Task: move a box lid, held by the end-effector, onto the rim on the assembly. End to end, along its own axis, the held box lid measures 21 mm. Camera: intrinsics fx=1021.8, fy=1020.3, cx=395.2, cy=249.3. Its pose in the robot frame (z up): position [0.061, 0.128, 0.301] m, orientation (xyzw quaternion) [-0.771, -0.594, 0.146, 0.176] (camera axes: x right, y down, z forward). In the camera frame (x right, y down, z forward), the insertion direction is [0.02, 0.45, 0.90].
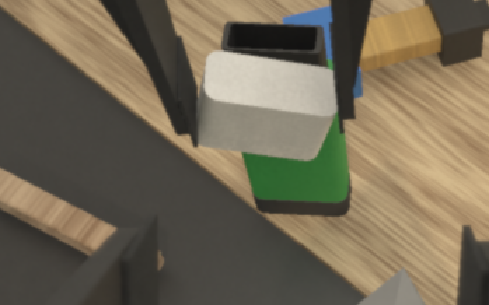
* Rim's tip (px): [272, 37]
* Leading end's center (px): [257, 131]
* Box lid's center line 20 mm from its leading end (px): [271, 87]
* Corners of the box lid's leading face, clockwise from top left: [195, 98], [318, 116], [317, 163], [191, 146]
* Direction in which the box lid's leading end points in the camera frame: [-0.29, 0.40, 0.87]
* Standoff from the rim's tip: 4.8 mm
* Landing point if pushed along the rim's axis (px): [259, 141]
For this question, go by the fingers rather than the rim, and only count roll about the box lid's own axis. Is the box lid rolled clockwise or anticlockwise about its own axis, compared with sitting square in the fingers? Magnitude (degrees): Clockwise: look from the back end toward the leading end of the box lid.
Clockwise, 5 degrees
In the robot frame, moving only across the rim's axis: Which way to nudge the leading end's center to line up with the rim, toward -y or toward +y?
+y
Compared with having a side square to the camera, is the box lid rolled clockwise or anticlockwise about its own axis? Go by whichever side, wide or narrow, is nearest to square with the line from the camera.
Anticlockwise
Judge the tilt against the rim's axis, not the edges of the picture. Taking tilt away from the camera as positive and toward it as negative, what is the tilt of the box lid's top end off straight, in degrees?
-6°
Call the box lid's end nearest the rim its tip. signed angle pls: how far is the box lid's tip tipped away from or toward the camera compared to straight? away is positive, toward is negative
+6°
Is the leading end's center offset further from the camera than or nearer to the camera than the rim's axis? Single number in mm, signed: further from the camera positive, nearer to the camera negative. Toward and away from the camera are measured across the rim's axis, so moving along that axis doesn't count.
-31.3
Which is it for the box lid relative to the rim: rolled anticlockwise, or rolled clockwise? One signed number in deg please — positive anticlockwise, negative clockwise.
5
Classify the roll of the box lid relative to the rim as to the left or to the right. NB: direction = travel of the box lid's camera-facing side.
Right
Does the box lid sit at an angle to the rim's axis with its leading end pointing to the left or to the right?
Left
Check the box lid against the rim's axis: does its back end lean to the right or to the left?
Right
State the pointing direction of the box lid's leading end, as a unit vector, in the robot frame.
[-0.10, -0.28, -0.95]
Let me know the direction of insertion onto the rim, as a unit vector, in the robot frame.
[0.00, 0.00, -1.00]
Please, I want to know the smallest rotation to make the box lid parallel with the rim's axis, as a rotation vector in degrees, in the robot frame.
[17, -6, 0]
